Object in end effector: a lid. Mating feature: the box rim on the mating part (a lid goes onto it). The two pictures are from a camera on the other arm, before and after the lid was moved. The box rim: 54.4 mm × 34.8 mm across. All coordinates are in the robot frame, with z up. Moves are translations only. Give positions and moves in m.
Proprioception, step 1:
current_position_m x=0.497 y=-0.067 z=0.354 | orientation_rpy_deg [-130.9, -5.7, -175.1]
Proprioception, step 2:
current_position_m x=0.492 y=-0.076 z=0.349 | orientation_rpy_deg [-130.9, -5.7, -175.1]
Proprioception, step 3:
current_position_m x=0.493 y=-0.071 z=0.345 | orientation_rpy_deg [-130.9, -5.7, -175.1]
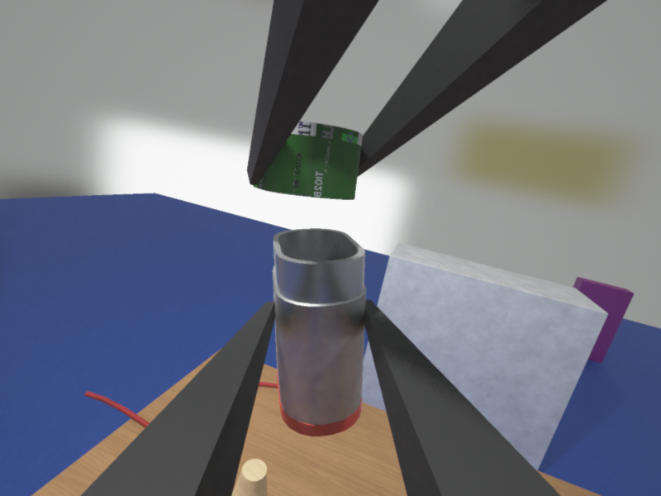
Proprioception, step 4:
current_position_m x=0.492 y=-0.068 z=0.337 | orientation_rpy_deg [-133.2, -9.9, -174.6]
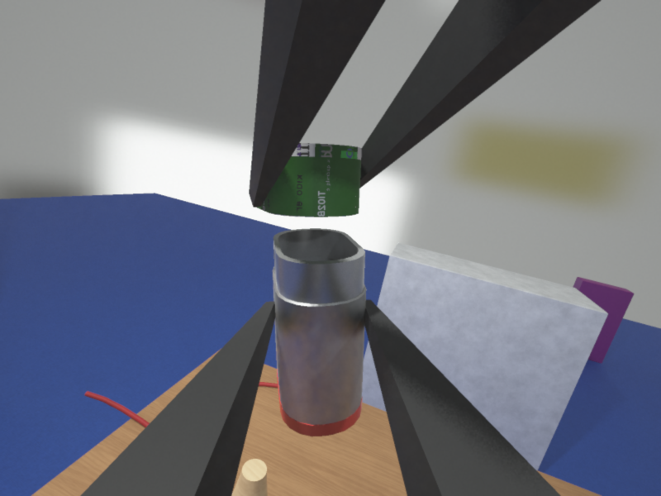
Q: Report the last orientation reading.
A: [-133.2, -9.9, -174.6]
